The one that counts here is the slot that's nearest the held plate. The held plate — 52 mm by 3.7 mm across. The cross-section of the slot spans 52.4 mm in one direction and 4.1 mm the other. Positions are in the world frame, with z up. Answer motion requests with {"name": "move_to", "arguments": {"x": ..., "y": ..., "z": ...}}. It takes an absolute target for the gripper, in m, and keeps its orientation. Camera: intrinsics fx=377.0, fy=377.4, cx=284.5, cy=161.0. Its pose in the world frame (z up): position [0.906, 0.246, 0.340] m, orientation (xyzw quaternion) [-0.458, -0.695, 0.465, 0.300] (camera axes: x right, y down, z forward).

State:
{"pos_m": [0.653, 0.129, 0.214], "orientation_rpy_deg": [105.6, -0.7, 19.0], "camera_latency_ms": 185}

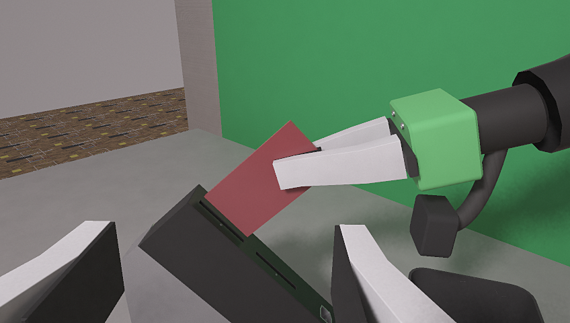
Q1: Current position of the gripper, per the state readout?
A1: [0.653, 0.129, 0.214]
